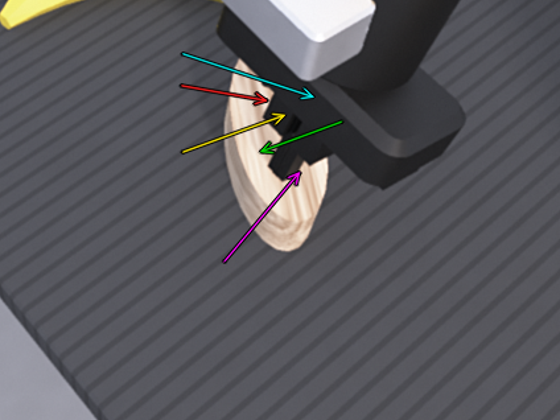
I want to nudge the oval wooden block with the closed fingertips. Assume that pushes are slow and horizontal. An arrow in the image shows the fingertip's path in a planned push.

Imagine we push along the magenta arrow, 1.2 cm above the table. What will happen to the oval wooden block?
It slides, and turns counterclockwise by about 30° (seen from above).
